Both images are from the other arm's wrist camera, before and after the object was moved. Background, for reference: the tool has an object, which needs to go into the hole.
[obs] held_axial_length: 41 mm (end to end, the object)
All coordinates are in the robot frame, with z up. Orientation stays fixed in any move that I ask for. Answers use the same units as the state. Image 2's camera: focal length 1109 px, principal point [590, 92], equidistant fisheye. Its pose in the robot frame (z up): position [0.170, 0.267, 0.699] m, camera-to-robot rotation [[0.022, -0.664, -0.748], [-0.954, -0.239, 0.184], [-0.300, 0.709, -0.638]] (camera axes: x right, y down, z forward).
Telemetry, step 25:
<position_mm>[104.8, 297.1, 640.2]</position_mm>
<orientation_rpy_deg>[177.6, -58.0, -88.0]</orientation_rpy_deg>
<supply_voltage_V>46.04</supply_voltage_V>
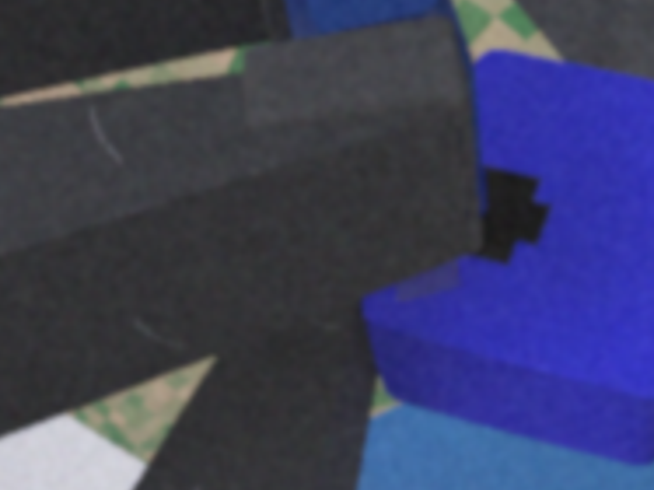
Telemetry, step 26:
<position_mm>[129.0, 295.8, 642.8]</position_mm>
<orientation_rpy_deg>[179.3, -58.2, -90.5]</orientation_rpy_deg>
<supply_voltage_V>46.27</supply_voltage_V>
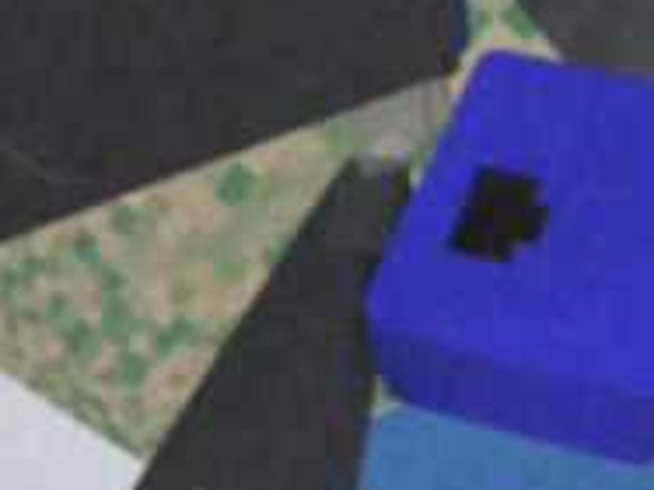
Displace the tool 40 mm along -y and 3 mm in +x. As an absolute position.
[132.0, 255.8, 642.8]
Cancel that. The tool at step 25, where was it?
[104.8, 297.1, 640.2]
